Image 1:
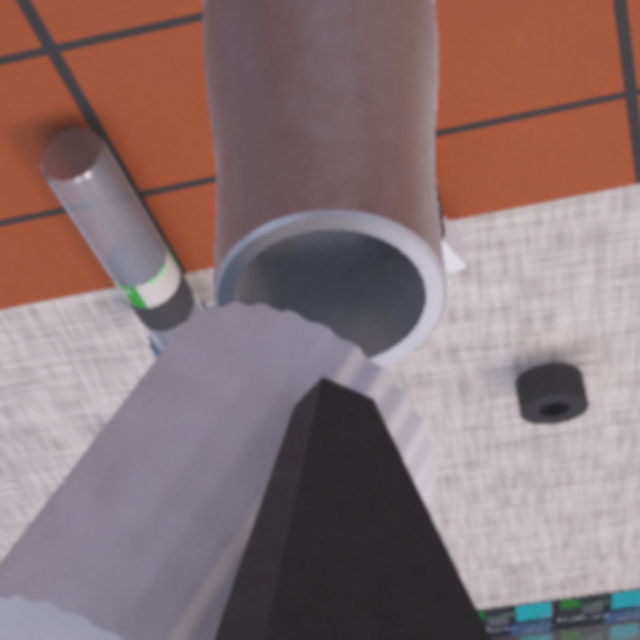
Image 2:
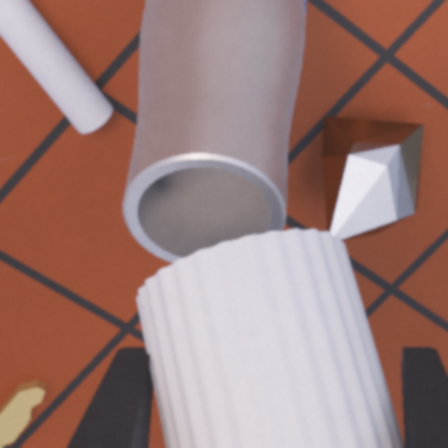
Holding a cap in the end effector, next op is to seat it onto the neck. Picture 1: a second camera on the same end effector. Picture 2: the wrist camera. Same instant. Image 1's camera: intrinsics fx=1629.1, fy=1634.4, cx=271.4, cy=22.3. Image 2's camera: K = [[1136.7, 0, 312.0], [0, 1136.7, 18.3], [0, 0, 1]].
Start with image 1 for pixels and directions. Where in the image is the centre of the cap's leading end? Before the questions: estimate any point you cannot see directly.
(299, 418)
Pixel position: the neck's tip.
(330, 299)
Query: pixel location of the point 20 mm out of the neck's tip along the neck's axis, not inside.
(337, 484)
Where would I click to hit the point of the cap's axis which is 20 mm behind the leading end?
(180, 601)
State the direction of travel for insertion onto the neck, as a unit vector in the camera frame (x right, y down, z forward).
[0.00, -0.59, 0.81]
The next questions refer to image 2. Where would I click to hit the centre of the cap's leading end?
(242, 273)
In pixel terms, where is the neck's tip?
(204, 216)
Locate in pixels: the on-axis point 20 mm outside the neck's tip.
(190, 344)
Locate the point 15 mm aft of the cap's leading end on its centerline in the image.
(272, 397)
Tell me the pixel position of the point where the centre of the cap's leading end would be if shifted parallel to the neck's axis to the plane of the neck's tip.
(245, 215)
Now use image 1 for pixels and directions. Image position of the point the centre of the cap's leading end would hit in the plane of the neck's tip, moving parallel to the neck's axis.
(298, 334)
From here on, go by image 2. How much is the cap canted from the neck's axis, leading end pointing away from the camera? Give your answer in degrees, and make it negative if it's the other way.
-22
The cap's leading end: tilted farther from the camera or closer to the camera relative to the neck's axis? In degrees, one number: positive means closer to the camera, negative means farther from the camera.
22
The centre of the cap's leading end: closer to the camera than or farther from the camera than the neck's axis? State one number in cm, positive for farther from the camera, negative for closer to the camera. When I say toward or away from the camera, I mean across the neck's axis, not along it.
-0.06
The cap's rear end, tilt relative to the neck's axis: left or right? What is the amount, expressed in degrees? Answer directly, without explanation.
right, 18°
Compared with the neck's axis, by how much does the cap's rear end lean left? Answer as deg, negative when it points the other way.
-18
